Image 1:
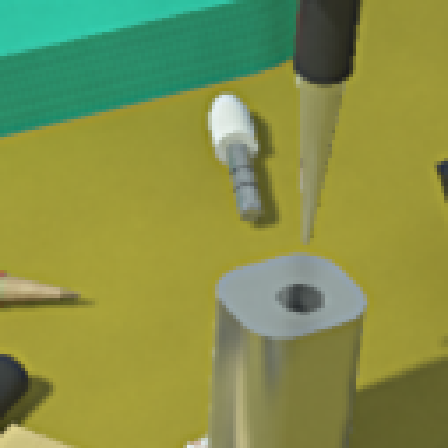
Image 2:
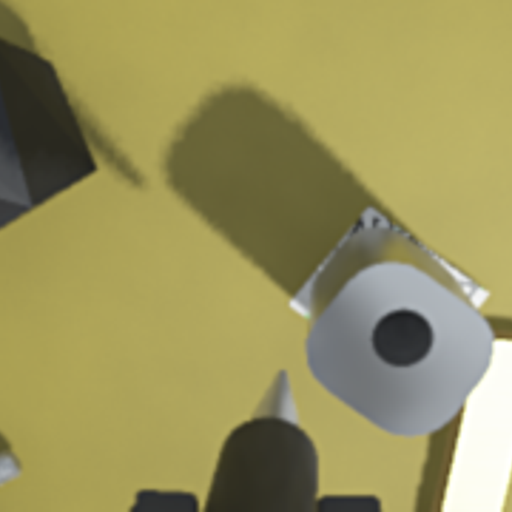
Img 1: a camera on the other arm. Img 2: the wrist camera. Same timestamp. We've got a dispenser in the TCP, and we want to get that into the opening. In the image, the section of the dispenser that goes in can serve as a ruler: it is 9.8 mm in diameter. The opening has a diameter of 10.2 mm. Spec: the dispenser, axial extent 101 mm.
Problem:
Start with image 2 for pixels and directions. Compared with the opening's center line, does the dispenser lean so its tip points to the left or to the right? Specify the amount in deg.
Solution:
0°
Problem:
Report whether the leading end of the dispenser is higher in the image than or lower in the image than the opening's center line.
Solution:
lower
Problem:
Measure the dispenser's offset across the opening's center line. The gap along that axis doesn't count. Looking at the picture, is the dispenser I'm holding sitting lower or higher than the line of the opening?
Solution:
lower
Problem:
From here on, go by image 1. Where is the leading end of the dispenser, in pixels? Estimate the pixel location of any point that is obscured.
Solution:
x=306, y=241
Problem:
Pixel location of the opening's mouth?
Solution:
x=301, y=298
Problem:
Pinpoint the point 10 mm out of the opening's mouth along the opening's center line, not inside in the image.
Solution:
x=305, y=258
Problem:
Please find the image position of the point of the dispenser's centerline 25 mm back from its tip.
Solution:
x=315, y=143
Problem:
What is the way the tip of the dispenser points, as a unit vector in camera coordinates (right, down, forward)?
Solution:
[-0.09, 0.82, 0.56]
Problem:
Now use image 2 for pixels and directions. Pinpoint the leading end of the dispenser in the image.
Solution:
x=281, y=374
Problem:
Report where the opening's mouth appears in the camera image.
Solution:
x=402, y=338
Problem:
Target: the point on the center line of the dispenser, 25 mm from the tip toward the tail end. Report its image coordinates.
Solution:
x=275, y=419
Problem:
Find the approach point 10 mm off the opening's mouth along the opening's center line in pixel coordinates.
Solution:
x=407, y=352
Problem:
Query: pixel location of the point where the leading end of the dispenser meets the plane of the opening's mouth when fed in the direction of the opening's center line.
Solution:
x=281, y=374
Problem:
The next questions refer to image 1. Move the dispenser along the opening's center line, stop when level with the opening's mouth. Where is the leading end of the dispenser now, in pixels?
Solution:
x=306, y=242
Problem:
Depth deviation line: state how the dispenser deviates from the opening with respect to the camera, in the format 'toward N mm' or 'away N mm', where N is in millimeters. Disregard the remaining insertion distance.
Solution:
away 20.8 mm
